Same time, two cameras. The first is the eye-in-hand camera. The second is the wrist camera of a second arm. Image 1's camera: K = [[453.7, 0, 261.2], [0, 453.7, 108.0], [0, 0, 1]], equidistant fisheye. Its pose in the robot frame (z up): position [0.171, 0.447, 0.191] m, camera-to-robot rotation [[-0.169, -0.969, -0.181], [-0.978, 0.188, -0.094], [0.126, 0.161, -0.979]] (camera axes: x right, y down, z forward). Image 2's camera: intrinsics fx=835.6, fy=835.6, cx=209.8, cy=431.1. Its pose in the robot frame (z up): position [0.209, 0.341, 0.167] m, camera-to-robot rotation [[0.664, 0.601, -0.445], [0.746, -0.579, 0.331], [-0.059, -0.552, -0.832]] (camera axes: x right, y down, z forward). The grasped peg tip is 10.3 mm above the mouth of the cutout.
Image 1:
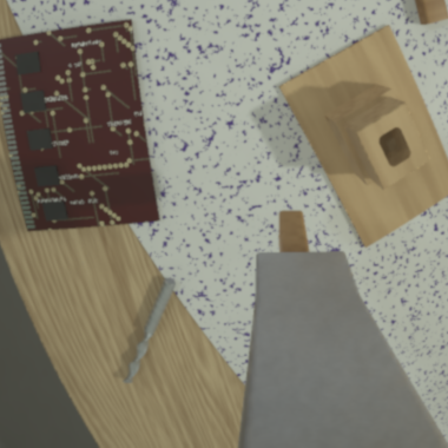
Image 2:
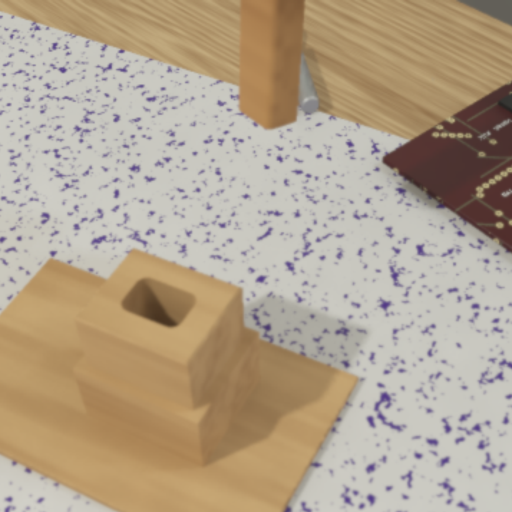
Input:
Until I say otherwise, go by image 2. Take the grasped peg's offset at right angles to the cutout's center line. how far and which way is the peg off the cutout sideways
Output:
22 mm right
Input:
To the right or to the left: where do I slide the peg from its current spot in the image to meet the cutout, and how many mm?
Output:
To the left, 22 mm
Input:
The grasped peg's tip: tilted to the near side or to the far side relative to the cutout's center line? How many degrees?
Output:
near side, 9°
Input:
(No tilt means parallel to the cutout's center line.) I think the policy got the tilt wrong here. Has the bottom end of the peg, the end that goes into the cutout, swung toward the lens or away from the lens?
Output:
toward
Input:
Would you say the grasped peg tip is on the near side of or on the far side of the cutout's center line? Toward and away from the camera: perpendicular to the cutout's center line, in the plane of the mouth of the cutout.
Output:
far side
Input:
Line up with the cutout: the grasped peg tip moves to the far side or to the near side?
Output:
near side
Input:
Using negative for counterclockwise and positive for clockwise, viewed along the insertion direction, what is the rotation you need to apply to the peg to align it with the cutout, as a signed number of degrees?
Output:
-28°
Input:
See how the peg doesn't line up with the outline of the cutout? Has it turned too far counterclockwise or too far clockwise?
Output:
clockwise
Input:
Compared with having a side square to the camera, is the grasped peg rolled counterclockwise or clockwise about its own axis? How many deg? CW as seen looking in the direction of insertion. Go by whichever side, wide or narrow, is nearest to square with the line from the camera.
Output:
counterclockwise, 36°
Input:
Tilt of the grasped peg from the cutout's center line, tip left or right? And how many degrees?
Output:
left, 3°
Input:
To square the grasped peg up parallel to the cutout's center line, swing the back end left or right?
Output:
left
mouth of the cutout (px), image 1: (395, 147)
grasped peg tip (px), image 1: (290, 225)
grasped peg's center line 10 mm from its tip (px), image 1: (292, 244)
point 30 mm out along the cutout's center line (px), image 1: (440, 174)
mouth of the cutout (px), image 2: (158, 302)
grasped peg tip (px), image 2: (267, 114)
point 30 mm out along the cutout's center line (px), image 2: (135, 157)
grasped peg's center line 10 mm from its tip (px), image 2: (269, 59)
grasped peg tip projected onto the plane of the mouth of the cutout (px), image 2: (267, 160)
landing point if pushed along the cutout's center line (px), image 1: (284, 212)
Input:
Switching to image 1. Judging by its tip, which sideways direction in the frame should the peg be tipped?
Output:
Left
